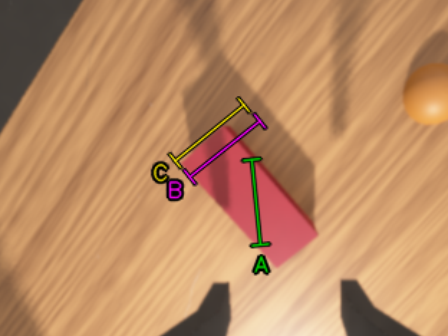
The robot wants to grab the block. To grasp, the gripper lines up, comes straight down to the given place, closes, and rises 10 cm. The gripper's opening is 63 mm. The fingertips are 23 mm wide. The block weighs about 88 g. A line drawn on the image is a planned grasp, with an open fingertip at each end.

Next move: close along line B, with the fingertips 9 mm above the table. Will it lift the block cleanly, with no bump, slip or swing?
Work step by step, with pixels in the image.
Open fingertips: [189, 177] and [259, 121]
Way in: clear.
The fingers overlap it by 19 mm from their tips.
Width at the pads: 36 mm
Once gripped, the pads press on it head-on.
Weight: about 88 g
Center of mass: [253, 195], 40 mm horizontally from the middle of where it's gripped
The pads can hold that.
Answer: Yes.
